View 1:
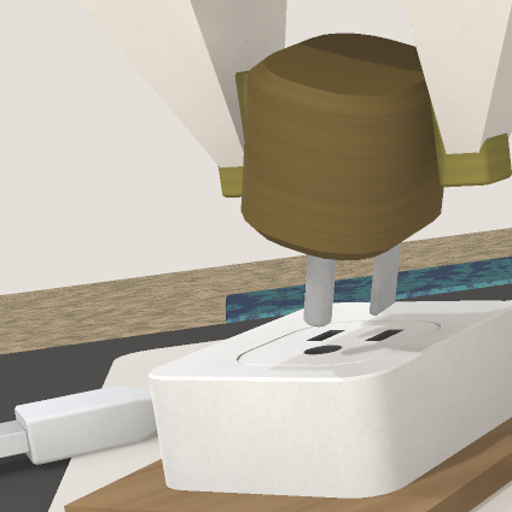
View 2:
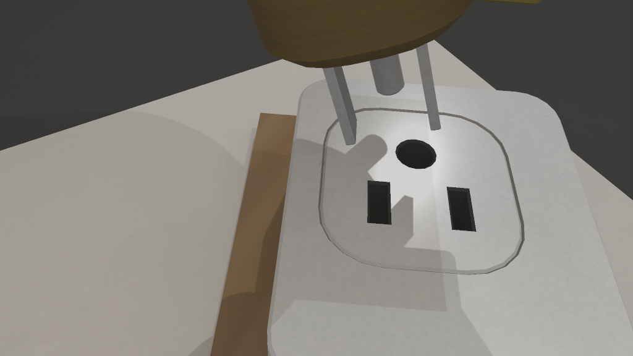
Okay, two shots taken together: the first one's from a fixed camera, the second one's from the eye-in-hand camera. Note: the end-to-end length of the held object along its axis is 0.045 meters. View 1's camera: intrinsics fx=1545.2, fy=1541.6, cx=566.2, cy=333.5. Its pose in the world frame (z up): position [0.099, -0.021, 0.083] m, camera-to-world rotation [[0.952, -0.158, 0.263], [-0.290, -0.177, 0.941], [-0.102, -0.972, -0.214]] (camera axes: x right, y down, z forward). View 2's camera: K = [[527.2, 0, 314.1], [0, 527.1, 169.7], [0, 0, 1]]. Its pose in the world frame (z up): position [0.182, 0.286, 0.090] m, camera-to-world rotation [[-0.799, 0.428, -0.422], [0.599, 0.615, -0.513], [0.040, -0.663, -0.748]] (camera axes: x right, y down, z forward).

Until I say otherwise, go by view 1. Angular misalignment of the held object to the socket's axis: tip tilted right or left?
Left

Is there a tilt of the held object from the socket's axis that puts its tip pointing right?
No

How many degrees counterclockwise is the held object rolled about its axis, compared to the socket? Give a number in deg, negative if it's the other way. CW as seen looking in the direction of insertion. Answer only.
0

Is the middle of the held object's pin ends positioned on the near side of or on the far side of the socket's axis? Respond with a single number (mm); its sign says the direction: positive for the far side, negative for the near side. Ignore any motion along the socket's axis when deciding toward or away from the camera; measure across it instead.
-9.5

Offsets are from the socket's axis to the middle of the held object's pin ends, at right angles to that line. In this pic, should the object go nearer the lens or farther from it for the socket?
Farther

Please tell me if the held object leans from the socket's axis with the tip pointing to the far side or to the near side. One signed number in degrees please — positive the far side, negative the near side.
+18

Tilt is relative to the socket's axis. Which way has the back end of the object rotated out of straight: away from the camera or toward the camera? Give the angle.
Toward the camera, 18°
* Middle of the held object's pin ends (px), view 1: x=335, y=309
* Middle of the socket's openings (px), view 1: x=340, y=341
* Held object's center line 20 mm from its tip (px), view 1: x=344, y=204
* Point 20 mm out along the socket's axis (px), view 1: x=325, y=233
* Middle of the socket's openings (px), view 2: x=418, y=180
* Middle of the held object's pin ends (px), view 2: x=391, y=108
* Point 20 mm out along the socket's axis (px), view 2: x=446, y=82
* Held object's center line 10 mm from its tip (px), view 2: x=379, y=53
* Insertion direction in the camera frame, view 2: [-0.04, 0.66, 0.75]
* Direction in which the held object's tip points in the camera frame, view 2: [0.28, 0.75, 0.60]
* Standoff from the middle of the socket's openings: 7.8 mm
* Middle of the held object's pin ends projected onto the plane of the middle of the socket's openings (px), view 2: x=384, y=142
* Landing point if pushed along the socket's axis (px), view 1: x=341, y=352

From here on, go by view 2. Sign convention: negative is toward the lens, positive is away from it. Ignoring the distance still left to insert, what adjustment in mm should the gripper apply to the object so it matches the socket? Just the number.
-6.7

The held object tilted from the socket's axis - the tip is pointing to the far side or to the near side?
Near side

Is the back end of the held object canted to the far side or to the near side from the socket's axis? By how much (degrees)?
4° to the far side

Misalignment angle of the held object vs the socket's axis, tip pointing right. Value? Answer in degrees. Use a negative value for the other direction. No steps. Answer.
+20

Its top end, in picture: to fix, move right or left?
right
